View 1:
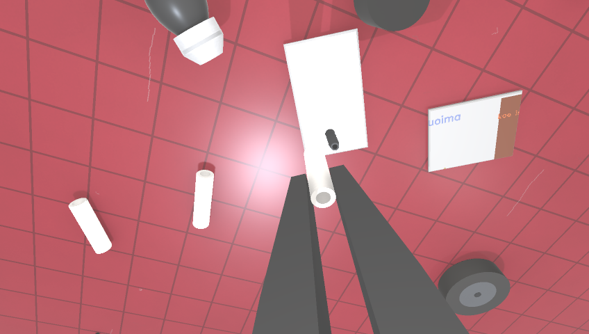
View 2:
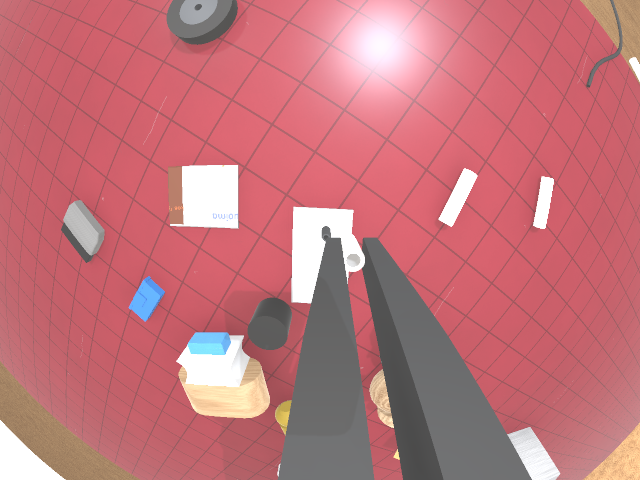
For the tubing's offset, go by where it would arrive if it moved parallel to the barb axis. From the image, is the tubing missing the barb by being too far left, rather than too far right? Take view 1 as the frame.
Yes
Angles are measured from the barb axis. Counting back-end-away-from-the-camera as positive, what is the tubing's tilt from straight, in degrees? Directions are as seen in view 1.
3 degrees
